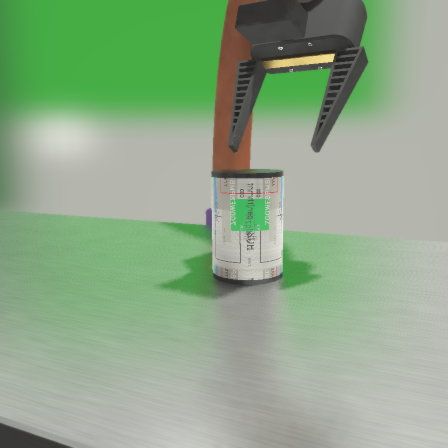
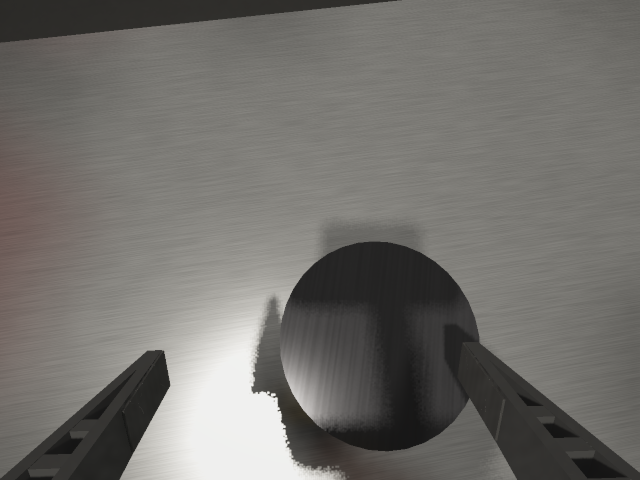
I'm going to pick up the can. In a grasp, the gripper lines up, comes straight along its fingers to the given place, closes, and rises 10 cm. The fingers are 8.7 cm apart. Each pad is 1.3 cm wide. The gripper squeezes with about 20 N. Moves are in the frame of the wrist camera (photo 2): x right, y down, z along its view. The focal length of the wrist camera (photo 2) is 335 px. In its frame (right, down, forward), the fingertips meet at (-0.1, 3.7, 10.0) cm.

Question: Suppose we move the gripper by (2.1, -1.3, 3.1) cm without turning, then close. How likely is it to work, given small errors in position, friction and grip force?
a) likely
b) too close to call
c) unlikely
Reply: a

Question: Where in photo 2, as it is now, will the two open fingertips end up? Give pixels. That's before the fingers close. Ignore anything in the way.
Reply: (259, 303) and (481, 298)
